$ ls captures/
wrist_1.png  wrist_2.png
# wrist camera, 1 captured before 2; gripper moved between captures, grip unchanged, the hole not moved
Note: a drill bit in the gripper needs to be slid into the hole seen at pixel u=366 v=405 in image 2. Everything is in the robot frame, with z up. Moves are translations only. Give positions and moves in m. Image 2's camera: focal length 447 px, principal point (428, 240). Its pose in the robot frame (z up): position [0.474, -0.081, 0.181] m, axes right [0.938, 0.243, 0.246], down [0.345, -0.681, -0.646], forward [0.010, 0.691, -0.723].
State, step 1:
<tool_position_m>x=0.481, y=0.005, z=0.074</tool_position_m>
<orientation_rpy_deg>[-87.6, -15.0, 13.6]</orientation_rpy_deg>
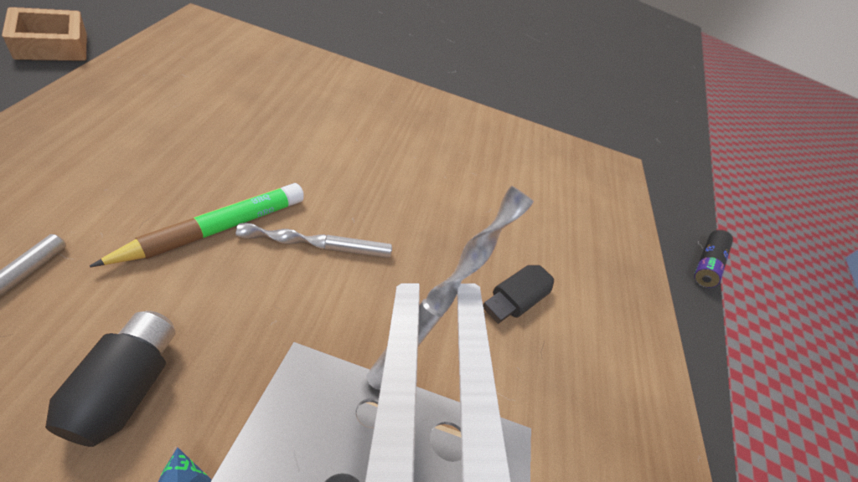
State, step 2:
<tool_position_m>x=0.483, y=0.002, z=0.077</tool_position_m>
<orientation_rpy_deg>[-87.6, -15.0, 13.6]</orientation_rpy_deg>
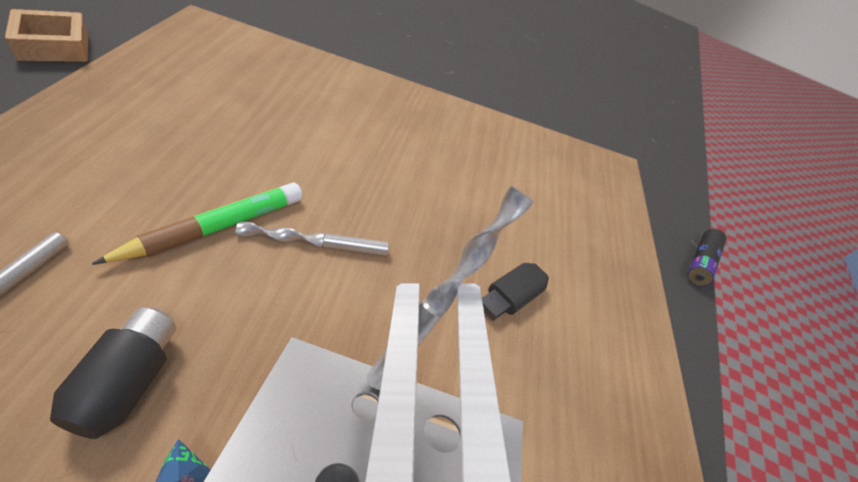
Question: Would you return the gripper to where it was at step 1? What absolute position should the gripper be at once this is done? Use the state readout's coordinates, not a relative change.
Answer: x=0.481, y=0.005, z=0.074
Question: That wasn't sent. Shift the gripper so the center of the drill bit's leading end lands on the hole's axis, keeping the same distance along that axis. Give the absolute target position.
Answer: x=0.483, y=-0.005, z=0.078
